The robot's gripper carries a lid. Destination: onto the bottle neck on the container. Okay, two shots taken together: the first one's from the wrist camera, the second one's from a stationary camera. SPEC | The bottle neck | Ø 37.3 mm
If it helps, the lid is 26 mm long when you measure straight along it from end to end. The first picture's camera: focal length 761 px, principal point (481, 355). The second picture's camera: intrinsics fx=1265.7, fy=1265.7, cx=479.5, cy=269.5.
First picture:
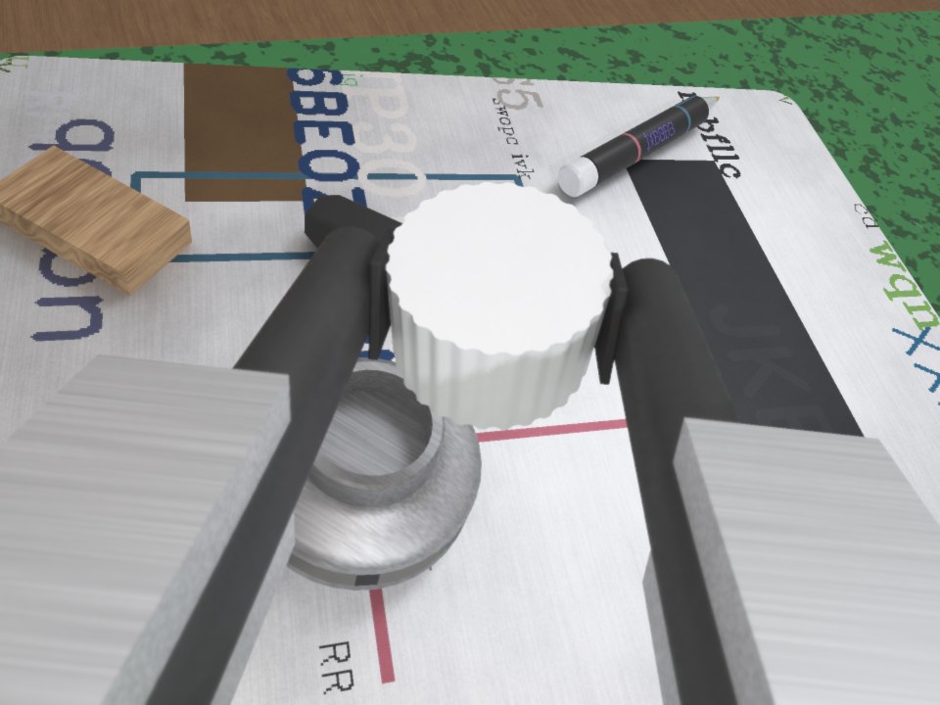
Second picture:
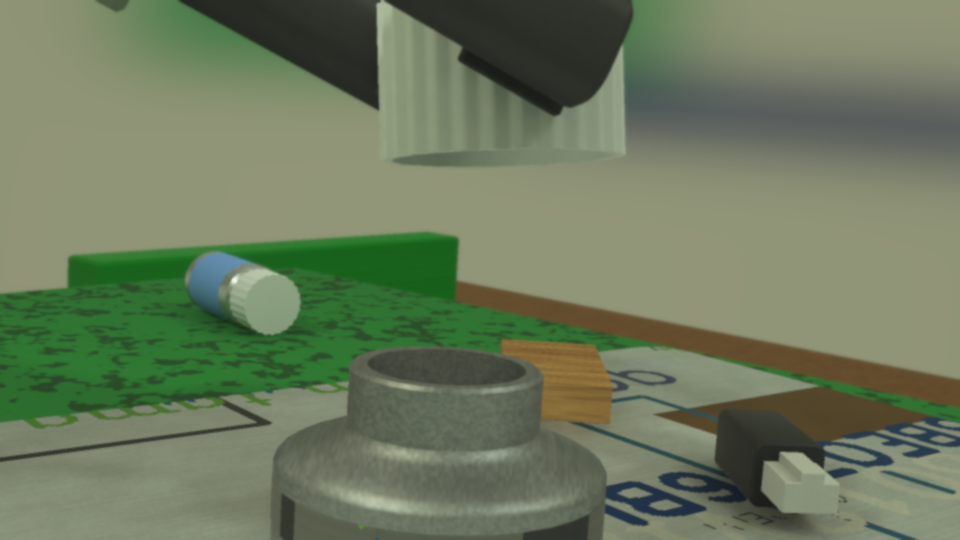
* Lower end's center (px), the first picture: (491, 343)
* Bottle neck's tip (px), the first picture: (372, 420)
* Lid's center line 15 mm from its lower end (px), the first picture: (496, 299)
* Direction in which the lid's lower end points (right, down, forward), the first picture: [-0.05, 0.56, 0.83]
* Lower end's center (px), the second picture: (502, 158)
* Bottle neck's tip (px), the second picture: (446, 366)
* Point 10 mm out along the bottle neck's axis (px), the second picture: (450, 314)
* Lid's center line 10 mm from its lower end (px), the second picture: (501, 100)
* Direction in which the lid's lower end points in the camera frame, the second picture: [0.03, 1.00, 0.01]
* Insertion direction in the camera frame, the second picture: [-0.06, 0.99, 0.14]
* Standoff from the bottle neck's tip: 41.3 mm
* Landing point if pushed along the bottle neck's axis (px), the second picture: (487, 394)
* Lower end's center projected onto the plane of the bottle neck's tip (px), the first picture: (456, 437)

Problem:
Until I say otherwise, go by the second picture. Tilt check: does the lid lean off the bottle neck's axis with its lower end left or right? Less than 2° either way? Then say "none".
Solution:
Right

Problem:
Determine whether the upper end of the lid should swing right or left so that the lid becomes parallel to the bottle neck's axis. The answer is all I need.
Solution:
Right

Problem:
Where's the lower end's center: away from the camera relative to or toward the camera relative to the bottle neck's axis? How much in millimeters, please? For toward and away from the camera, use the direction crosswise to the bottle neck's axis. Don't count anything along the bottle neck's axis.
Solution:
20.2 mm toward

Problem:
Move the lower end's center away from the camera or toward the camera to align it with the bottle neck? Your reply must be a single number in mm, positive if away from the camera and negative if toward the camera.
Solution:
+20.2

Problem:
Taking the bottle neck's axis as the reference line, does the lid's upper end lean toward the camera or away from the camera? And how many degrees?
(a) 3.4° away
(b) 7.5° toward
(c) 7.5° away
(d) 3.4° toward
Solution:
c

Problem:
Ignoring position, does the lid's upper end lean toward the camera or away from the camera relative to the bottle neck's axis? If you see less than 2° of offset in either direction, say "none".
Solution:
Away
